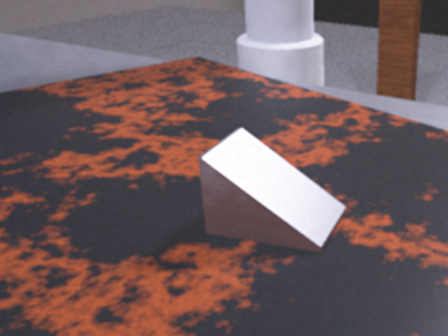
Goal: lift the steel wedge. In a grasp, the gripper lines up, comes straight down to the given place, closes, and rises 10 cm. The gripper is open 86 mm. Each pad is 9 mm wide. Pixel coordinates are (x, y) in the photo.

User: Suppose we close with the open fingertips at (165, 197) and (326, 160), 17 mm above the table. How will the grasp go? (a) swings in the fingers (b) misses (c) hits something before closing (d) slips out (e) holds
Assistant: d
